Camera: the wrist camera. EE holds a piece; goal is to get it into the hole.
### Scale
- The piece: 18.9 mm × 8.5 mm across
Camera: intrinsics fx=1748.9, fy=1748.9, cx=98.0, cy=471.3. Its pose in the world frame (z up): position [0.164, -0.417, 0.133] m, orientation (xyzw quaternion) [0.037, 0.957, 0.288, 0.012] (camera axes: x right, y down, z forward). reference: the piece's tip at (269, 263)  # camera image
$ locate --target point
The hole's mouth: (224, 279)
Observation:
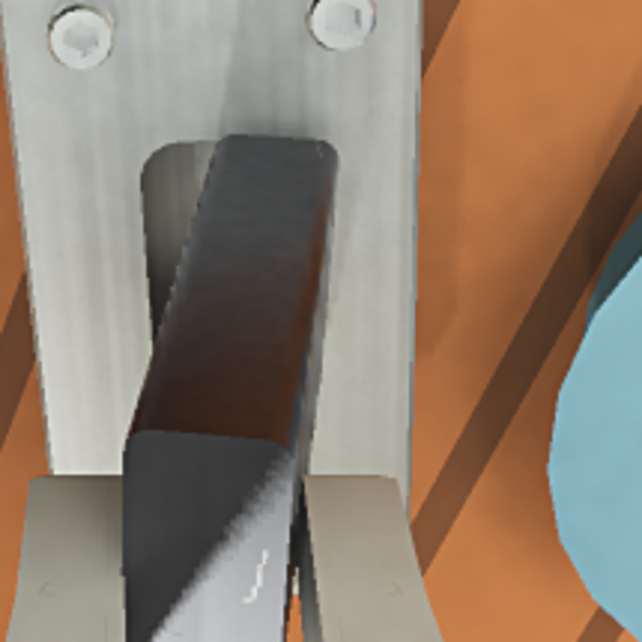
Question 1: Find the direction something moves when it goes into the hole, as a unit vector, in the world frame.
[0.00, 0.00, -1.00]
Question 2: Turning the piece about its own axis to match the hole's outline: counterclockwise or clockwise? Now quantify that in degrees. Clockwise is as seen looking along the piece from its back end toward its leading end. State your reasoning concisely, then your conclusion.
Across its leading end, its midline runs from (209, 259) to (330, 268)
Matched to the hole, that would run from (209, 263) to (330, 264)
So it's rolled about 5° clockwise
Final answer: counterclockwise, 5°
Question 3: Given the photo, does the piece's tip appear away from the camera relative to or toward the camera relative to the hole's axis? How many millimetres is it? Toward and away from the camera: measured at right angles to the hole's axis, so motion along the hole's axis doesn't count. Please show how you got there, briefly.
Leading end at (269, 263), hole at (224, 279)
Gap along the axis ≈ 2.1 mm
Pushed straight in, it lands at (267, 250)
Its miss has a component of 21.7 px toward the camera
Scale that way ≈ 12.46 px/mm
Offset = 21.7 / 12.46 = 1.7 mm
Final answer: toward, 1.7 mm
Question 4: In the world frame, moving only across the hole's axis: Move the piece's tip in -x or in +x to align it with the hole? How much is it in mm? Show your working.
Move right ≈ -3.3 mm, along [-0.99, -0.10, 0.00]
Move away from the camera ≈ 1.7 mm, along [-0.10, 0.99, 0.00]
x: -3.3 × -0.99 + 1.7 × -0.1 = 3.1 mm
Final answer: +x, 3.1 mm
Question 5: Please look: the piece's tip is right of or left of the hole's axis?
right
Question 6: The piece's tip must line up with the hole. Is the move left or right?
left
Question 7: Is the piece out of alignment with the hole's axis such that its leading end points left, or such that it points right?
right
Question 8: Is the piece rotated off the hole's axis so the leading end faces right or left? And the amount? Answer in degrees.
right, 9°
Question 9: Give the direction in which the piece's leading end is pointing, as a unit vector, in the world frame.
[-0.17, 0.03, -0.99]
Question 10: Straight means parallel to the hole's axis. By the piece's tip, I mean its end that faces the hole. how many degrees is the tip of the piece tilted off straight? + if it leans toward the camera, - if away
-2°
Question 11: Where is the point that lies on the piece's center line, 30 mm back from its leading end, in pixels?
(222, 495)
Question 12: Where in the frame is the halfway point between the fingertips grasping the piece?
(209, 502)
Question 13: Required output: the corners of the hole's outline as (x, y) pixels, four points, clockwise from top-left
(137, 145), (300, 133), (304, 401), (156, 411)
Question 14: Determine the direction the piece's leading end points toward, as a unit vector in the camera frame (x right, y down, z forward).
[0.17, -0.53, 0.83]
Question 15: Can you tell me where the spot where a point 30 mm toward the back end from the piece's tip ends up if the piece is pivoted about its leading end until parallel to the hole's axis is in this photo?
(312, 505)
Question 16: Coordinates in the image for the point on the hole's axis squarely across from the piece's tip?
(226, 293)
